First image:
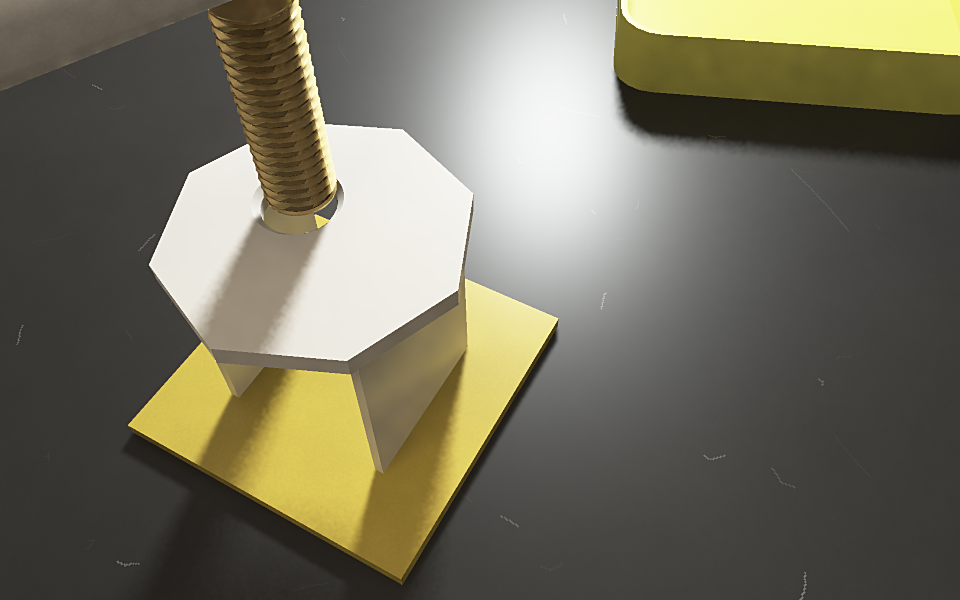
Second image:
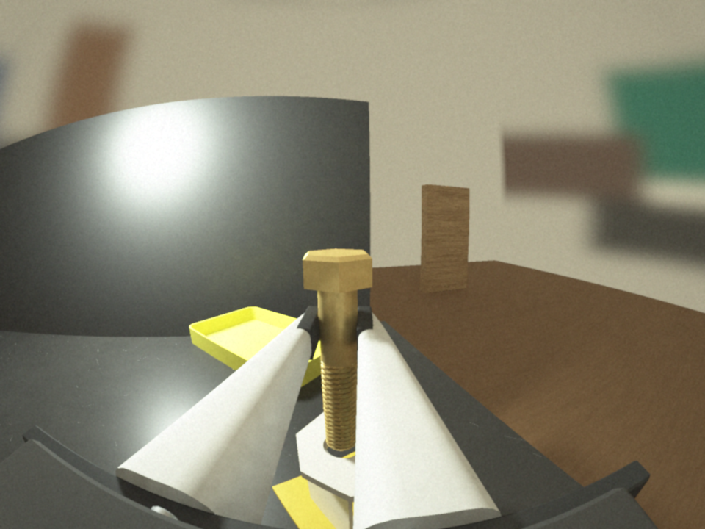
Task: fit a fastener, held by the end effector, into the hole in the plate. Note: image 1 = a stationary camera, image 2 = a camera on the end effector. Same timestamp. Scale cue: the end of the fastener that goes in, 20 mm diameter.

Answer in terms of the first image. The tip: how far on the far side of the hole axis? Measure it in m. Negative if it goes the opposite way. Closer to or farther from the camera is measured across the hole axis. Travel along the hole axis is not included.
0.001

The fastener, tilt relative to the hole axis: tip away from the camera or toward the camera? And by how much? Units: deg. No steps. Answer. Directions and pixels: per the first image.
0 degrees
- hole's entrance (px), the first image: (297, 199)
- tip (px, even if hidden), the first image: (301, 190)
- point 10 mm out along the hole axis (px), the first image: (290, 173)
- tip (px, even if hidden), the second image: (341, 440)
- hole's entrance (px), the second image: (343, 444)
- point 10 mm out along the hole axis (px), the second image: (342, 433)
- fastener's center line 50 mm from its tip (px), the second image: (339, 374)
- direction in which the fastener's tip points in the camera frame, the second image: [0.01, 0.99, 0.16]
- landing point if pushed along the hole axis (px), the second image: (341, 442)
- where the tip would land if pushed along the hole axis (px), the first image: (302, 195)
